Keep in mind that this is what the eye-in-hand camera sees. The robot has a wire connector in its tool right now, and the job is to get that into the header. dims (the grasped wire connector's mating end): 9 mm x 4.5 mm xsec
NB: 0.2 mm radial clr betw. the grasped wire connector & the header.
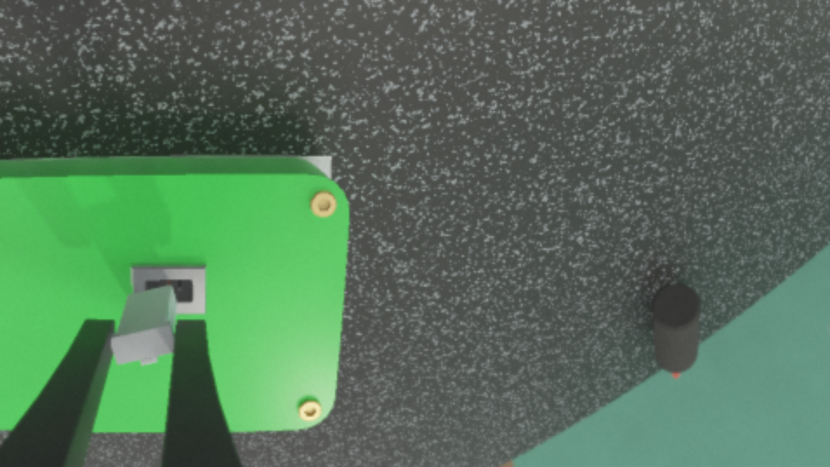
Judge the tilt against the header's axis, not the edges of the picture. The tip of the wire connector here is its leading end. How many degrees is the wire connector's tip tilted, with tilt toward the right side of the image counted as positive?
1.6°
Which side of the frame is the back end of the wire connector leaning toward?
Left
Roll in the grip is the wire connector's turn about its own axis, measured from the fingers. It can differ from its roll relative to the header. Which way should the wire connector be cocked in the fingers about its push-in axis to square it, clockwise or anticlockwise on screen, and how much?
clockwise, 13.9°
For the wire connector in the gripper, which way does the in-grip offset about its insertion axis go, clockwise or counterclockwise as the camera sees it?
counterclockwise
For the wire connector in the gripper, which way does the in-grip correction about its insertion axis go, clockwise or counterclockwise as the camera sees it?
clockwise
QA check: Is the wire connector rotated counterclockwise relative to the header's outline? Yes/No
Yes
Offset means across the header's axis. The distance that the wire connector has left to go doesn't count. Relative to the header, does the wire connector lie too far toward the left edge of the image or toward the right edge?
It lies too far toward the left edge.
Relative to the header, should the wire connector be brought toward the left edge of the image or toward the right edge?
It should be brought toward the right edge.
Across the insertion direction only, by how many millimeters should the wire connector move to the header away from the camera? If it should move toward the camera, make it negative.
-1.9 mm
